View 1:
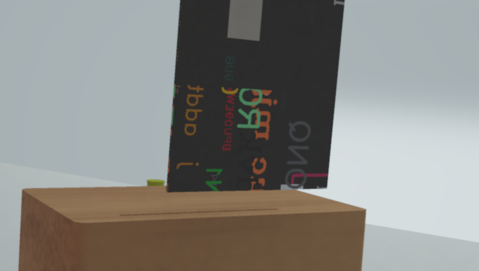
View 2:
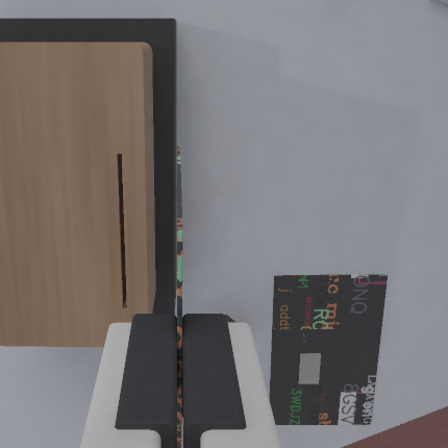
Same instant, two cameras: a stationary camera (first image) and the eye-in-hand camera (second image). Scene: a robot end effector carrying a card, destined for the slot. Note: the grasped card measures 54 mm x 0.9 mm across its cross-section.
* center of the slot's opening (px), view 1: (203, 211)
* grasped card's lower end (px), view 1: (252, 190)
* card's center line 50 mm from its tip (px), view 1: (266, 14)
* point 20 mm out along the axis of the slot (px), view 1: (207, 147)
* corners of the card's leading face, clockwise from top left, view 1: (170, 191), (321, 188), (323, 189), (172, 192)
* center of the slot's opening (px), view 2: (122, 235)
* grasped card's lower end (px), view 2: (178, 231)
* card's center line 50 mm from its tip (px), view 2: (179, 293)
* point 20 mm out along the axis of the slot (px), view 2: (115, 255)
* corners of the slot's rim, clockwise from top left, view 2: (117, 157), (121, 157), (126, 305), (123, 305)
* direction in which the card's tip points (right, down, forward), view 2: [0.00, -0.36, 0.93]
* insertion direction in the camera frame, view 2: [0.02, -0.36, 0.93]
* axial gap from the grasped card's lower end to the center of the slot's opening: 9.7 mm
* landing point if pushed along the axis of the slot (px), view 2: (179, 222)
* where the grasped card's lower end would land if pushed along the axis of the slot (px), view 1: (249, 223)
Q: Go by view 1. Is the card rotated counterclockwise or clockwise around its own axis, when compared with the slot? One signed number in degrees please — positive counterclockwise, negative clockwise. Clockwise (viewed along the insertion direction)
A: 0
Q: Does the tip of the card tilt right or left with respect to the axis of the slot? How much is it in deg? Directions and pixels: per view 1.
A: left, 1°
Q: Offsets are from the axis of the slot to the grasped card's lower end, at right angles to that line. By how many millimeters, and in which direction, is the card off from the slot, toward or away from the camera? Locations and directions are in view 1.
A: 14.1 mm toward the camera
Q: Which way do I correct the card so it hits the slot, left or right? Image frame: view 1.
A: left
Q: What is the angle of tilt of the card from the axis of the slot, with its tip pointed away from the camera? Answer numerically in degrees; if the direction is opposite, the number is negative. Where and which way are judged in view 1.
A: 1
